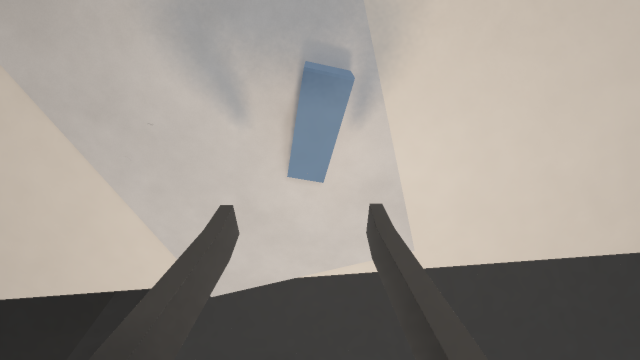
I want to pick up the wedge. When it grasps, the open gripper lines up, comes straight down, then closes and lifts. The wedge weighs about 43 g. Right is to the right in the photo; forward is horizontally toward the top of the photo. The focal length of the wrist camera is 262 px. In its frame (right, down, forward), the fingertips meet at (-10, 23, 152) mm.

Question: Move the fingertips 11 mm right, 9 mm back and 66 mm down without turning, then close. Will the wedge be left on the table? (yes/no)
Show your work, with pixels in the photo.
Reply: Open fingertips: (273, 175) and (367, 174)
Their height above the table: 21 mm
Way in: clear.
Between the pads: nothing. They close 11 mm short of it.
Answer: yes
